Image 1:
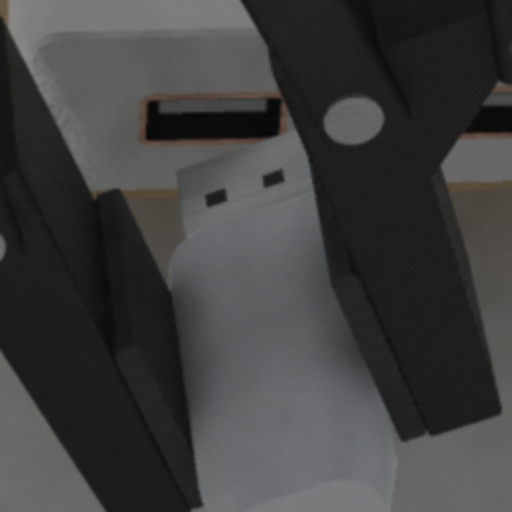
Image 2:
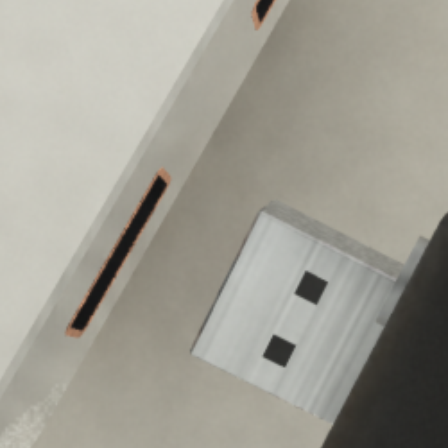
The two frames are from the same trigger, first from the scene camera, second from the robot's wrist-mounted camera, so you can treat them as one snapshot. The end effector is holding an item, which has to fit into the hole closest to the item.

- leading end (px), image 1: (246, 165)
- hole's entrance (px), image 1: (213, 119)
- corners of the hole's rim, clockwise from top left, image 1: (146, 99), (282, 96), (279, 138), (144, 141)
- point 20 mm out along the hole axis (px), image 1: (236, 262)
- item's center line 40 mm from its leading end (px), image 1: (297, 474)
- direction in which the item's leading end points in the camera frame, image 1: [-0.06, -0.67, 0.74]
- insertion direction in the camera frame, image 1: [-0.06, -0.67, 0.74]
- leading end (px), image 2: (231, 274)
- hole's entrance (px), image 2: (119, 253)
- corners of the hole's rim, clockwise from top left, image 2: (158, 173), (167, 184), (82, 330), (68, 327)
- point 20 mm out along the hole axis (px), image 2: (369, 377)
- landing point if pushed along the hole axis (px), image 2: (133, 225)
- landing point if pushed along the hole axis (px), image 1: (237, 111)

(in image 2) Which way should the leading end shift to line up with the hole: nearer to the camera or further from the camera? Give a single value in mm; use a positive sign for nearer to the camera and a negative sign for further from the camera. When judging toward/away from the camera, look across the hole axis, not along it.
-1

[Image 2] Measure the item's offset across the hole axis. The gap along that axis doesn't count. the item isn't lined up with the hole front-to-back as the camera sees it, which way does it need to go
back, away from the camera

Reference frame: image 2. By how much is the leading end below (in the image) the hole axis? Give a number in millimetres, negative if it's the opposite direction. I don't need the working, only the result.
-2

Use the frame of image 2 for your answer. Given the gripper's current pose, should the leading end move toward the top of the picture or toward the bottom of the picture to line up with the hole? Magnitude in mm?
down, 2 mm

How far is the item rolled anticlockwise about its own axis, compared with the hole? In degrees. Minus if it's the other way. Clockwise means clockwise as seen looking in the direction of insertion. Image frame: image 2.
22

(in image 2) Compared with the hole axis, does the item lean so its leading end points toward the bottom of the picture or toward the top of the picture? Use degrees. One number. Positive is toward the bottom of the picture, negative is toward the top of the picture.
0

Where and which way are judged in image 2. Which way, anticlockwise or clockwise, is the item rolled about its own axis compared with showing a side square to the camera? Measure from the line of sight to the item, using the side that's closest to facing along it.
anticlockwise
